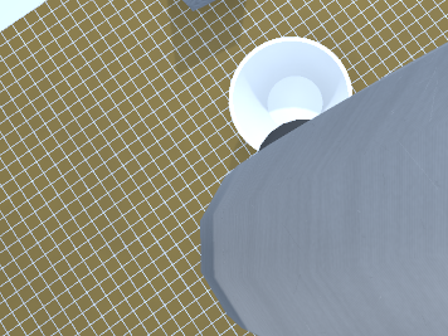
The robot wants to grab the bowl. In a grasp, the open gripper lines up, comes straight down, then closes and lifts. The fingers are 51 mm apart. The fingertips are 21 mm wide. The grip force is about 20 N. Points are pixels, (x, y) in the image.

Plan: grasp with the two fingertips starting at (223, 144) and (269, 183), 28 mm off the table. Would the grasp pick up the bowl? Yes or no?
No
